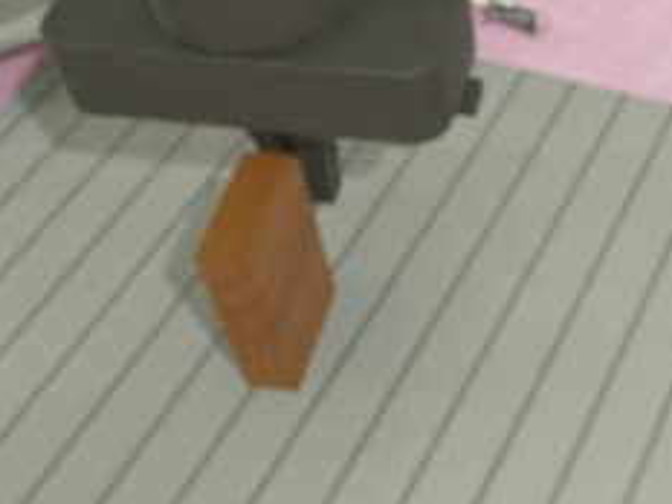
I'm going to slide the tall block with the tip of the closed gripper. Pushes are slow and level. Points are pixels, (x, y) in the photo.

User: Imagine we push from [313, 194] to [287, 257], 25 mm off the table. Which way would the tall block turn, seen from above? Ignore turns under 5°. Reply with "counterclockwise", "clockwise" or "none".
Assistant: none
